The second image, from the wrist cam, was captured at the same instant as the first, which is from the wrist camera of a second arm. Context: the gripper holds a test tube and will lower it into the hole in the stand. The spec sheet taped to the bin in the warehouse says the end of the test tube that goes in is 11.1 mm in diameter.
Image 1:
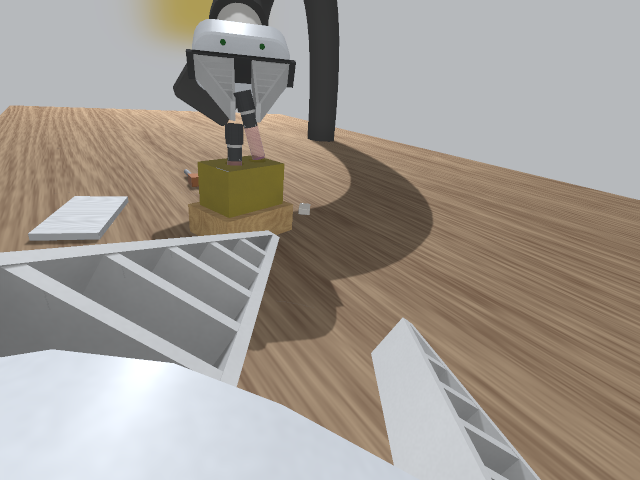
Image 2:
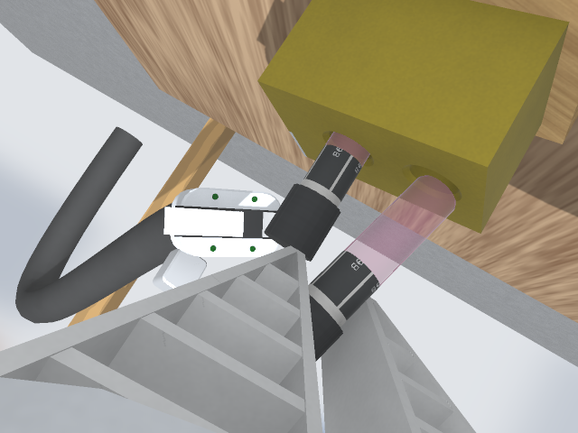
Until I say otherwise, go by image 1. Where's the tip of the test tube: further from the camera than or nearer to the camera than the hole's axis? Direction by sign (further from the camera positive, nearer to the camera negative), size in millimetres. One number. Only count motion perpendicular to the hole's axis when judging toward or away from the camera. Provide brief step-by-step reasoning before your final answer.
Image 1: leading end at (259,158), hole at (257,160)
Image 2: leading end at (437,191), hole at (431,183)
Let g be the gap along the axis, d the offset away from image 1's camera, and s the offset to the right in image 1
s ≈ 1.5 mm
In image 1 it looks 1.8 mm out along the axis: 0.98 g + 0.21 d = 1.8
In image 2 it looks 1.0 mm out along the axis: 0.94 g - 0.31 d + 0.16 s = 1.0
Solving: g = 1.4 mm, d = 1.9 mm
Answer: +1.9
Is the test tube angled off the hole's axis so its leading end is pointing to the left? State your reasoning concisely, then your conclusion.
Leading end at (259,158)
50 mm back along its center line: (243,95)
If it were straight, that would be at (260,94)
The difference has a component of 17.0 px to the left
At about 1.3 px/mm, that's 17.0 / 1.3 = 13.1 mm
Its back end leans asin(13.1 / 50) = 15° that way, so its leading end points to the right
Answer: No
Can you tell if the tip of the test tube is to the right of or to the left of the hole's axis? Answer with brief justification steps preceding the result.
Leading end at (259,158), hole at (257,160)
Gap along the axis ≈ 1.5 mm
Pushed straight in, it lands at (258,160)
Its miss has a component of 1.8 px to the right
Scale that way ≈ 1.2 px/mm
Offset = 1.8 / 1.2 = 1.5 mm
Answer: Right
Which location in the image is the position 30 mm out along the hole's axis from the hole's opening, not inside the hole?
(257,123)
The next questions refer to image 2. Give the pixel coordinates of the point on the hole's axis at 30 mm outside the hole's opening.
(367,293)
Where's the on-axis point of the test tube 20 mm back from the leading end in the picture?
(379,250)
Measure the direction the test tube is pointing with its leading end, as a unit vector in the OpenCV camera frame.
[0.71, -0.67, 0.21]
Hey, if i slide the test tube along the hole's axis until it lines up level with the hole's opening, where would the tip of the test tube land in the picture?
(440,186)
